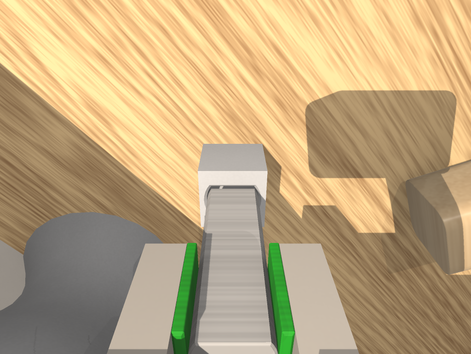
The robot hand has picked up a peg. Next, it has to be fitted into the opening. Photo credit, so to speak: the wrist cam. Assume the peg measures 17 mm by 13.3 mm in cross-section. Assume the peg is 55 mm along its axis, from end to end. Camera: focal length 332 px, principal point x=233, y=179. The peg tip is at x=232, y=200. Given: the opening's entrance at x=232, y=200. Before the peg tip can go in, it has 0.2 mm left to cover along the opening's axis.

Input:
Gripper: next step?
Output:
It's lined up and straight, so guide it straight in.
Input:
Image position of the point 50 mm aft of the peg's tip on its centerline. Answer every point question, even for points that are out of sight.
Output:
x=233, y=337
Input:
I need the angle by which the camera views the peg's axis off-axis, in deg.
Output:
33°
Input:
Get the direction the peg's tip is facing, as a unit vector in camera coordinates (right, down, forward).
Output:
[0.00, -0.49, 0.87]
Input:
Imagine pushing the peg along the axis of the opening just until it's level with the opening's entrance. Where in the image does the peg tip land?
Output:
x=232, y=200
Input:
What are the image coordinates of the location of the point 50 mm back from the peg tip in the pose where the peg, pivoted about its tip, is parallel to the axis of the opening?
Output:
x=232, y=337
